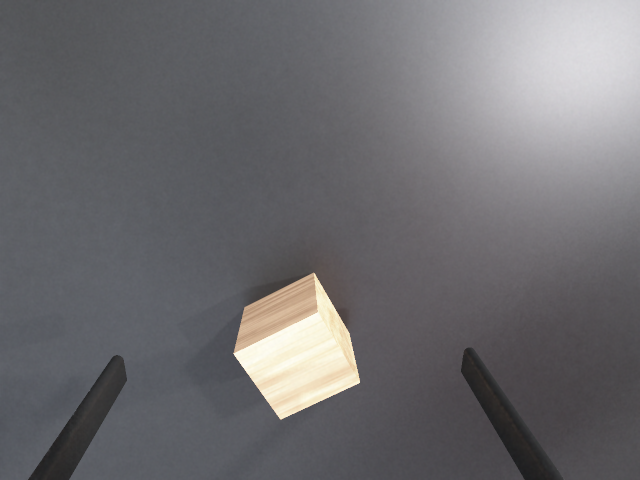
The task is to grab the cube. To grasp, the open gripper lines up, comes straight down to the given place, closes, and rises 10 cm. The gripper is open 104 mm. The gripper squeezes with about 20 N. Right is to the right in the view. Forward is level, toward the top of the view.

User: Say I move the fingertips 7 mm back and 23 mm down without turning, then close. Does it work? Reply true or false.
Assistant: true

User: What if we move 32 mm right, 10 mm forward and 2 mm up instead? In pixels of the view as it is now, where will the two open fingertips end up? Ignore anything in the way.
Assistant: (228, 339) and (567, 332)

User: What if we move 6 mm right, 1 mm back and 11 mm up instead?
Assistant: (132, 395) and (493, 385)

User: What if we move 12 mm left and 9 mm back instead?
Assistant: (91, 394) and (421, 385)

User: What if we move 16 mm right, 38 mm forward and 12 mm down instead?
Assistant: (177, 237) and (511, 234)
